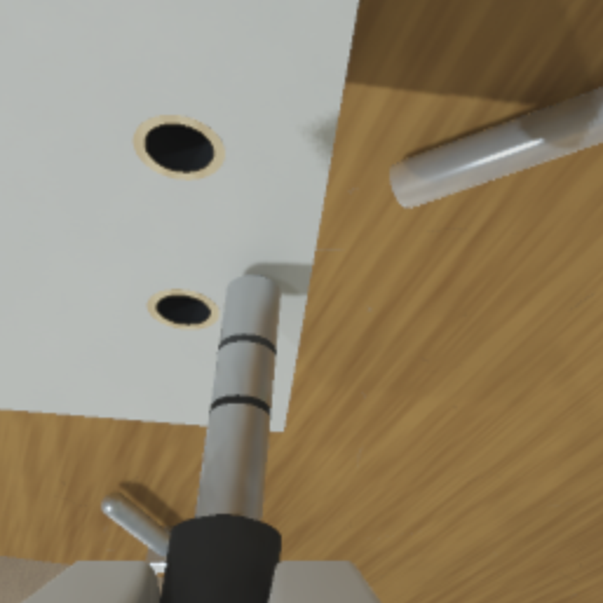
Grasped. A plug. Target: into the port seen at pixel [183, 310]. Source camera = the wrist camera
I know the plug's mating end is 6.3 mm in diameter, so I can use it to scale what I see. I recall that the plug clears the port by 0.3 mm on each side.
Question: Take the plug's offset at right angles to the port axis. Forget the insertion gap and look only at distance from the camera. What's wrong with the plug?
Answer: Too close to the camera.

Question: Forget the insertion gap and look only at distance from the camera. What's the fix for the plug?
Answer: Move it away from the camera.

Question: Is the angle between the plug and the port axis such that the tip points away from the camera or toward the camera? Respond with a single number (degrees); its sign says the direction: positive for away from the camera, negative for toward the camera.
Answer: 1

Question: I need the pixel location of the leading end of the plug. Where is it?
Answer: (254, 285)

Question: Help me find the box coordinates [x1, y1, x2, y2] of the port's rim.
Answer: [155, 293, 211, 325]

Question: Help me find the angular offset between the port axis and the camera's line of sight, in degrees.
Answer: 56°

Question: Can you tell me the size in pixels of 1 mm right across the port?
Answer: 8.2

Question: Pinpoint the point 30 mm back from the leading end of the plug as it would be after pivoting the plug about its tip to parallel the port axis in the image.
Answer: (221, 539)

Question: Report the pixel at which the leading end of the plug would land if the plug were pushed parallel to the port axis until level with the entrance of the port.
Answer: (255, 277)
